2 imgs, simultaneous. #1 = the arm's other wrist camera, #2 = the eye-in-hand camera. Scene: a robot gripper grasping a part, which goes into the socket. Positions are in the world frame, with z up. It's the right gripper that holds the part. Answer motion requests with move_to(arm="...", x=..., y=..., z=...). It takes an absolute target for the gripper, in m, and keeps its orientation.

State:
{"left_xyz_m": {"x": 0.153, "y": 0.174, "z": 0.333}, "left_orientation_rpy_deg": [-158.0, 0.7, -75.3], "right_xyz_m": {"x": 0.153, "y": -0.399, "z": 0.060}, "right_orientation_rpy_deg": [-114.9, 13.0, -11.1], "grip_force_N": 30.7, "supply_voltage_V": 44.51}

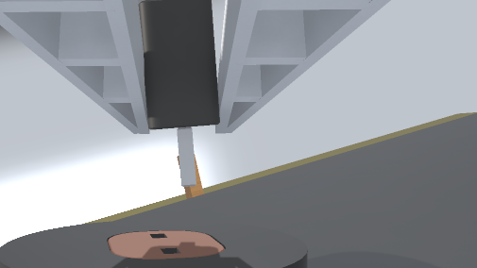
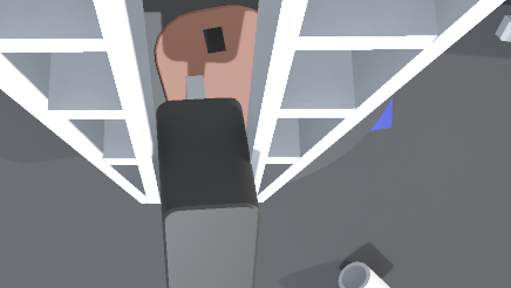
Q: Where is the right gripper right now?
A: {"x": 0.153, "y": -0.399, "z": 0.060}
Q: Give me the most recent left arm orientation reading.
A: [-158.0, 0.7, -75.3]
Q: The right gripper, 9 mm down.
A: move_to(arm="right", x=0.153, y=-0.399, z=0.051)
